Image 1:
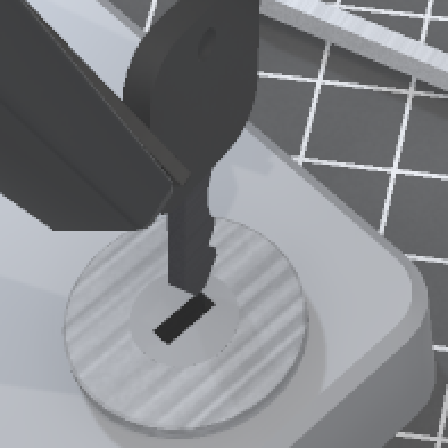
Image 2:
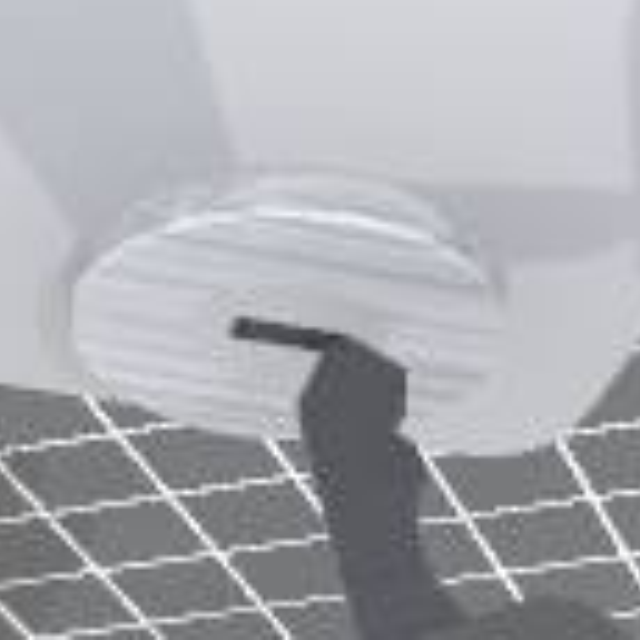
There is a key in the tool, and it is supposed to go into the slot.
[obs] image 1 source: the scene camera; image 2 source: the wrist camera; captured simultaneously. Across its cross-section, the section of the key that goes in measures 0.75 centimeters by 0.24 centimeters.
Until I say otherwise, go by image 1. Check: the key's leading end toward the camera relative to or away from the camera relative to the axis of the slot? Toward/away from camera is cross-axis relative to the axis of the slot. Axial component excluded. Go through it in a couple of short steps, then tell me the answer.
Image 1: tip at [192, 287], slot at [184, 317]
Image 2: tip at [339, 353], slot at [288, 335]
Let g be the gap along the axis, d the offset away from image 1's camera, and s the offset to the right in image 1
s ≈ 2.1 mm
In image 1 it looks 3.3 mm out along the axis: 0.51 g + 0.86 d - 0.01 s = 3.3
In image 2 it looks 1.0 mm out along the axis: 0.89 g - 0.35 d + 0.3 s = 1.0
Solving: g = 1.6 mm, d = 2.9 mm
=> away
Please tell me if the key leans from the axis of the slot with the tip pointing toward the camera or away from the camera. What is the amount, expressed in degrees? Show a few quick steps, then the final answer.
Tip at [192, 287]
30 mm back along its center line: [193, 95]
If it were straight, that would be at [153, 152]
The difference has a component of 51.6 px away from the camera
At about 7.41 px/mm, that's 51.6 / 7.41 = 7.0 mm
Its back end leans asin(7.0 / 30) = 13° that way, so its tip points toward the camera
=> toward, 13°
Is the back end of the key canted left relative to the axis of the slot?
no
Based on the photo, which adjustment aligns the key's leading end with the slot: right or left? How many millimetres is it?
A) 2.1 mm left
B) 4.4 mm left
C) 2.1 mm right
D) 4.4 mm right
A
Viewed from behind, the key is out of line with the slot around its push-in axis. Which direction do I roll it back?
Clockwise
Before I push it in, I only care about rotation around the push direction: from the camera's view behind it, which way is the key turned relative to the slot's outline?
Counterclockwise
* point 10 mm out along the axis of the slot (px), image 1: [171, 276]
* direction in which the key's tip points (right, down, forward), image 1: [-0.10, 0.70, 0.71]
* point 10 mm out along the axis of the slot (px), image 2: [279, 490]
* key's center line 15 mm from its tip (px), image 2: [406, 583]
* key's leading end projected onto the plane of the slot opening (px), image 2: [340, 330]
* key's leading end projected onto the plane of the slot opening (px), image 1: [194, 293]
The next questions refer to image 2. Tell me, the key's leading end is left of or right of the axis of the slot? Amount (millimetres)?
right, 3.5 mm
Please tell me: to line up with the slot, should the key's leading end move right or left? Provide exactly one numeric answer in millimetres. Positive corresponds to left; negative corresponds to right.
3.5
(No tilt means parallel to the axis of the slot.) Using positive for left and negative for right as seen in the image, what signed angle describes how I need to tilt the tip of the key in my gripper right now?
-18°
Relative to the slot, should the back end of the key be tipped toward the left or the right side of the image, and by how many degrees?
Toward the left side, 18 degrees
